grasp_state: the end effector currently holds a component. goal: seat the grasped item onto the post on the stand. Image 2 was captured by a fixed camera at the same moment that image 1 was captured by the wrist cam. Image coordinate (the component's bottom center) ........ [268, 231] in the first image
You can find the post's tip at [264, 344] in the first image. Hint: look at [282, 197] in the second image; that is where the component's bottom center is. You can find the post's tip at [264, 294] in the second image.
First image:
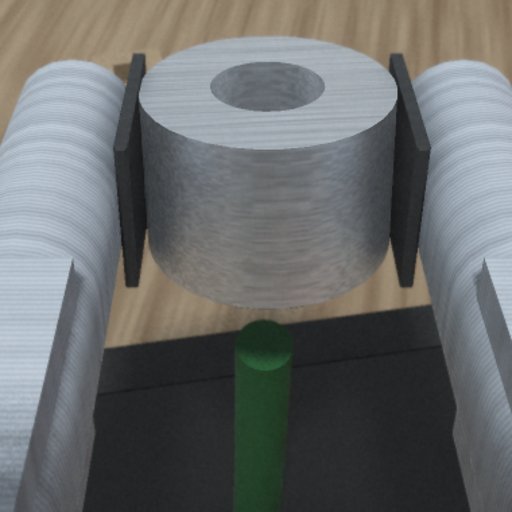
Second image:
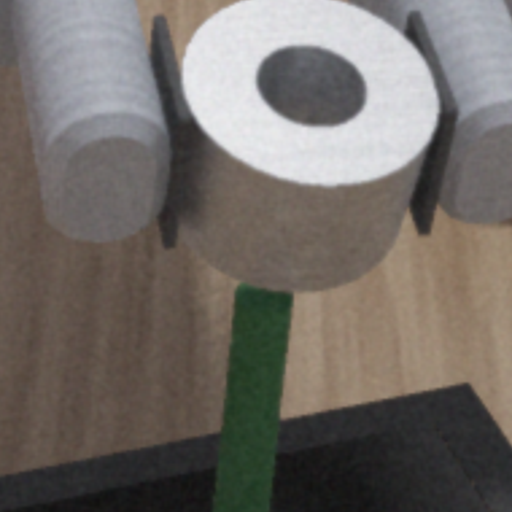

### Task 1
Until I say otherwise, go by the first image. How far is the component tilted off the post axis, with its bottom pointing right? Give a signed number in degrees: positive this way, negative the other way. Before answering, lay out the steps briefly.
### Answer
Bottom at [268, 231]
10 mm back along its center line: [267, 157]
If it were straight, that would be at [270, 171]
The difference has a component of 3.5 px left
At about 8.87 px/mm, that's 3.5 / 8.87 = 0.4 mm
Its upper end leans asin(0.4 / 10) = 2° that way, so its bottom points right
Final answer: 2
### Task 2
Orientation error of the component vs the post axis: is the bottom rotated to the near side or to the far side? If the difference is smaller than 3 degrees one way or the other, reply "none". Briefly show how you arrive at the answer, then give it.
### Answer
If it were straight, the component would be seen about 41° from end-on
It's seen about 55° from end-on
Its upper end leans 55 - 41 = 14° to the far side, so its bottom points to the near side
Final answer: near side
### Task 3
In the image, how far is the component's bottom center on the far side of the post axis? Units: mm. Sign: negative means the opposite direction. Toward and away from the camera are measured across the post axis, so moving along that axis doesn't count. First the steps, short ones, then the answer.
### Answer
The first image: bottom at [268, 231], post at [264, 344]
The second image: bottom at [282, 197], post at [264, 294]
Let g be the gap along the axis, d the offset away from the first image's camera, and s the offset to the right in the first image
s ≈ -0.1 mm
In the first image it looks 12.6 mm out along the axis: 0.56 g + 0.83 d = 12.6
In the second image it looks 11.5 mm out along the axis: 0.79 g - 0.6 d - 0.13 s = 11.5
Solving: g = 17.2 mm, d = 3.6 mm
Final answer: 3.6
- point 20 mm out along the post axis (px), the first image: [268, 240]
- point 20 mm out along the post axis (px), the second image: [279, 160]
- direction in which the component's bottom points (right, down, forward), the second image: [-0.21, 0.63, 0.74]
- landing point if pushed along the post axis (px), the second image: [269, 313]
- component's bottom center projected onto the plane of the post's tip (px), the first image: [264, 319]
